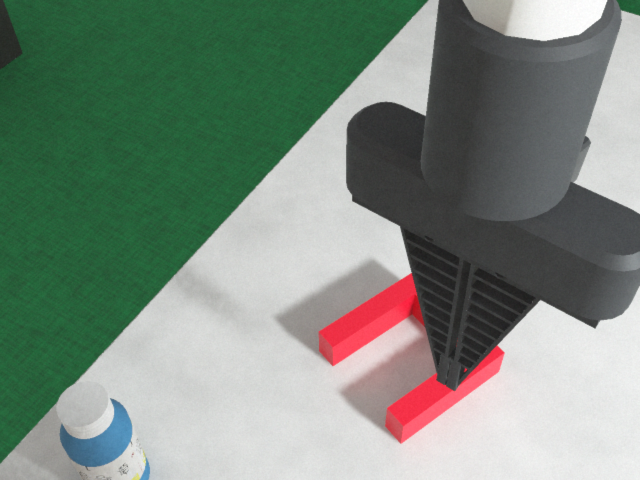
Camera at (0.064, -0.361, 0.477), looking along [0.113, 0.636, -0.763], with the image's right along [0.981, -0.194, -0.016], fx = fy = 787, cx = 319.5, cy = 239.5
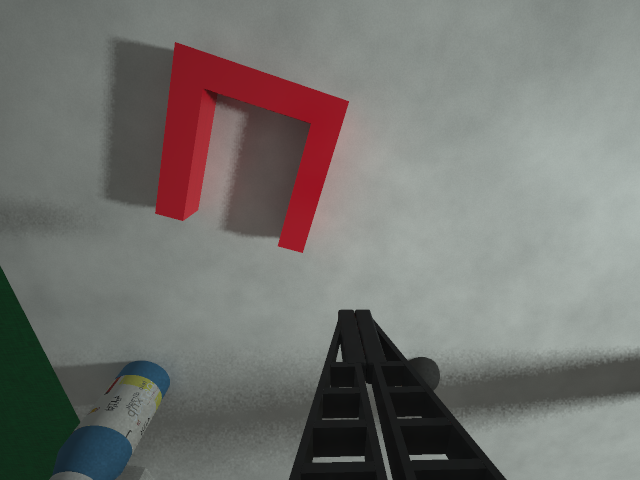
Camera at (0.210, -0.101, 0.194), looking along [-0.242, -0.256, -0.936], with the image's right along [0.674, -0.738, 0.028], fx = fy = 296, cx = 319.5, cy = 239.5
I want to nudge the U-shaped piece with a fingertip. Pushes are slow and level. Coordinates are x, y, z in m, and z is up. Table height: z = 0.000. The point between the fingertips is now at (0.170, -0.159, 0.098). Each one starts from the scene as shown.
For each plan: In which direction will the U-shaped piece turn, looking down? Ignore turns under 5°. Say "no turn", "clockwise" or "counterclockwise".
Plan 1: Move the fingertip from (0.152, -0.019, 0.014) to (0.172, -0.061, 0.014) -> no turn
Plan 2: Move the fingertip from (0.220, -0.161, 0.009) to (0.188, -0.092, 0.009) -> no turn
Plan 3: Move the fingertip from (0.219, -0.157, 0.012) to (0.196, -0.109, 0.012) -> no turn
